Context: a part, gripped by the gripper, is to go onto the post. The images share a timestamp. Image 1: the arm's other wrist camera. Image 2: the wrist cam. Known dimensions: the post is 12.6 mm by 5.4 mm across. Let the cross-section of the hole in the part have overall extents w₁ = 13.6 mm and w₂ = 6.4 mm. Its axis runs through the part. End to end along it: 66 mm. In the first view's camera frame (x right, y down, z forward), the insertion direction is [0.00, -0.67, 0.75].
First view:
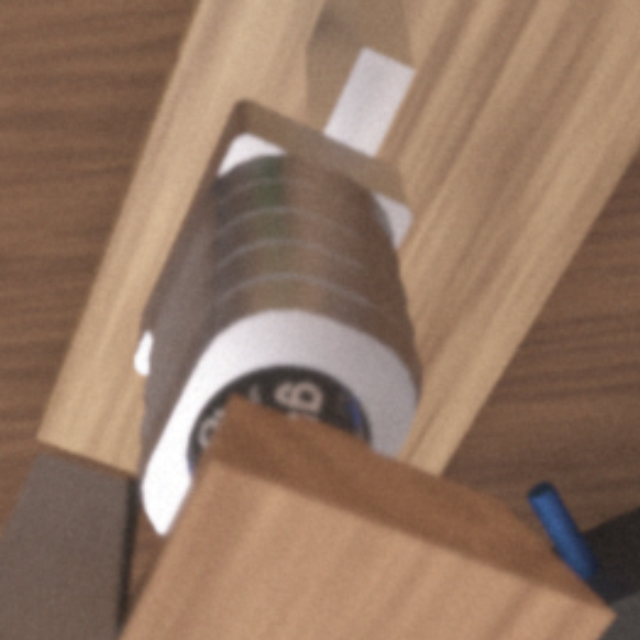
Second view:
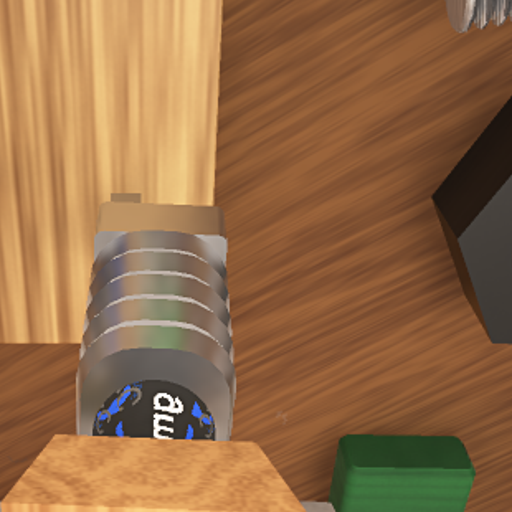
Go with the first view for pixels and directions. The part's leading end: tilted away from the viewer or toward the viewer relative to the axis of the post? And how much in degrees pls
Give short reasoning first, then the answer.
If it were straight, the part would be seen about 26° from end-on
It's seen about 24° from end-on
Its tail end leans 26 - 24 = 2° toward the viewer, so its leading end points away from the viewer
=> Away, 2°
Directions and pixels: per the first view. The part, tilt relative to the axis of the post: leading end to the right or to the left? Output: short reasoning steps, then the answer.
Leading end at (267, 248)
50 mm back along its center line: (284, 574)
If it were straight, that would be at (258, 590)
The difference has a component of 26.7 px to the right
At about 15.13 px/mm, that's 26.7 / 15.13 = 1.8 mm
Its tail end leans asin(1.8 / 50) = 2° that way, so its leading end points to the left
=> Left
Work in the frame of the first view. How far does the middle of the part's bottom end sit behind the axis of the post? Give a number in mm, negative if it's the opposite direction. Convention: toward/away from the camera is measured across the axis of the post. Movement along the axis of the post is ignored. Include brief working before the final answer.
The first view: leading end at (267, 248), post at (360, 121)
The second view: leading end at (158, 288), post at (122, 314)
Let g be the gap along the axis, d the offset away from the first view's camera, and s the offset to the right in the first view
s ≈ -9.2 mm
In the first view it looks 10.0 mm out along the axis: 0.36 g + 0.93 d + 0.08 s = 10.0
In the second view it looks -3.7 mm out along the axis: 0.44 g - 0.78 d + 0.44 s = -3.7
Solving: g = 12.6 mm, d = 6.7 mm
=> +6.7
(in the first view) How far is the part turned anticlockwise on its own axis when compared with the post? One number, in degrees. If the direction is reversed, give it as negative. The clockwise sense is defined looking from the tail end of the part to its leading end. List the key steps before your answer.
Across its leading end, its midline runs from (184, 213) to (346, 283)
Matched to the post, that would run from (183, 215) to (347, 280)
So it's rolled about 2° clockwise
=> -2
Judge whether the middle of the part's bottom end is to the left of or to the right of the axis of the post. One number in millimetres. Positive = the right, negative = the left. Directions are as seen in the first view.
-9.2
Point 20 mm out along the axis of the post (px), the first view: (369, 211)
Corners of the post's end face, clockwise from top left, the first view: (363, 47), (415, 70), (357, 189), (308, 168)
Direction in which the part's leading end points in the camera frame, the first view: [-0.03, -0.65, 0.76]
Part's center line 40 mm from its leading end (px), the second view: (153, 463)
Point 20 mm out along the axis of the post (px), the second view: (119, 379)
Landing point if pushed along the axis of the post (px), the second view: (157, 251)
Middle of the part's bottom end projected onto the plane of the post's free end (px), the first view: (268, 191)
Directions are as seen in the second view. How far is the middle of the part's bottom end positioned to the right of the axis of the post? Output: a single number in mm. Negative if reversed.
+5.1
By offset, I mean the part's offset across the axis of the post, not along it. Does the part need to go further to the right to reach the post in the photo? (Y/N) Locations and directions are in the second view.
N
